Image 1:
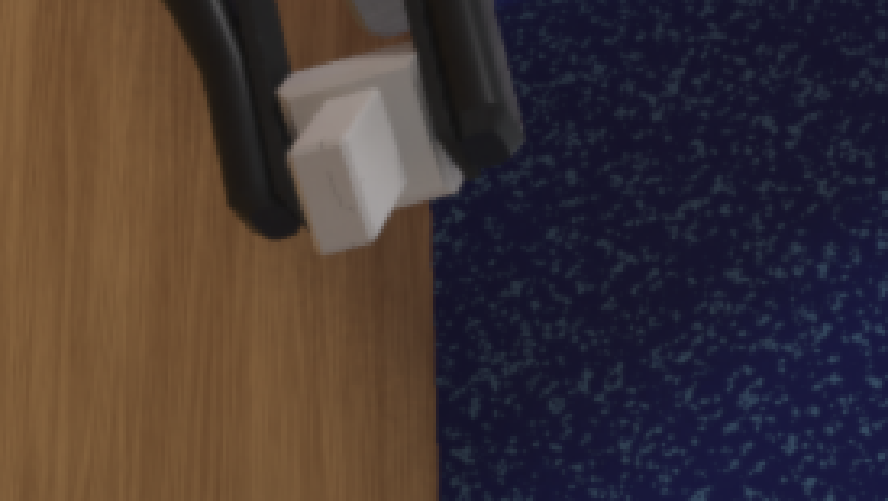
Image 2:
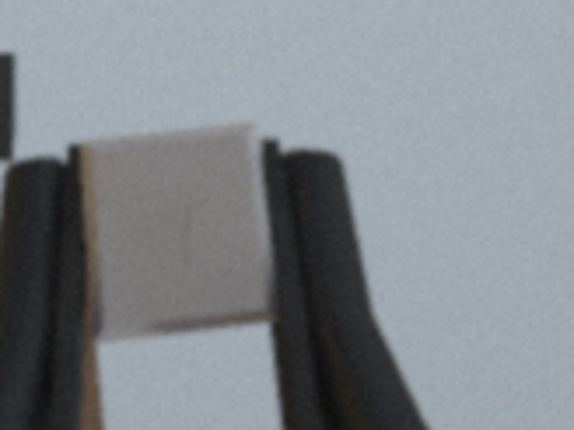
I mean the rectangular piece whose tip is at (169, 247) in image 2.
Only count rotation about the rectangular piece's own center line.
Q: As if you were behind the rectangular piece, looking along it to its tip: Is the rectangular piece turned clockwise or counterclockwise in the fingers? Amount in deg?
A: 4.3 deg counterclockwise
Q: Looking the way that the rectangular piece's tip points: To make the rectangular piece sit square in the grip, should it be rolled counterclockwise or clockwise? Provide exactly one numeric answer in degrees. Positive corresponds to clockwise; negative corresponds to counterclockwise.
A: +4.3
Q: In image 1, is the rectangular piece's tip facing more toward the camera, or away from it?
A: toward
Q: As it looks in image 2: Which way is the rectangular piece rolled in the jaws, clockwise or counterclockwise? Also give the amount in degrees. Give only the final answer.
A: 4.3 deg counterclockwise
